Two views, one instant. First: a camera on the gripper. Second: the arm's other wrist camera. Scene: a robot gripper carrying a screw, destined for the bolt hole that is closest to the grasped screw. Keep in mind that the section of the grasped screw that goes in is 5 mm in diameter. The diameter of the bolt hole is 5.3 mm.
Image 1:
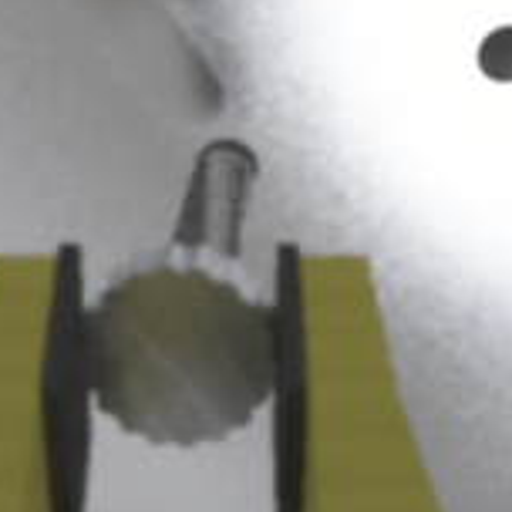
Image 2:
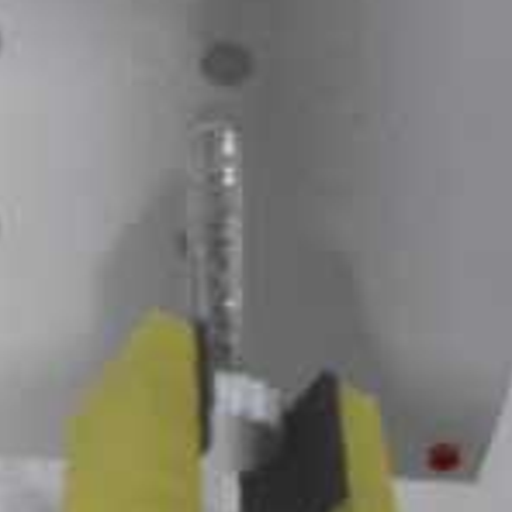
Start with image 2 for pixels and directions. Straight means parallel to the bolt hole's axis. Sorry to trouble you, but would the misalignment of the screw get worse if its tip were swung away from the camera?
No
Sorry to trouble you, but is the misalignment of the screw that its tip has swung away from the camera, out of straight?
No
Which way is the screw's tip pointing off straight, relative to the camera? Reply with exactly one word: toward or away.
toward
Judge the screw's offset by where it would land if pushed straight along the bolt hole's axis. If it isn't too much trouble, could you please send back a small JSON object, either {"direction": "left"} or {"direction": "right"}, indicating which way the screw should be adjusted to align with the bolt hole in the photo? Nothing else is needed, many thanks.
{"direction": "right"}
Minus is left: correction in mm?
1 mm
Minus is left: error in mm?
-1 mm
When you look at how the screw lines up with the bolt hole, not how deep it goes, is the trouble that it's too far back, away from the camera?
Yes
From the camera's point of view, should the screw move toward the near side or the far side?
Toward the near side.
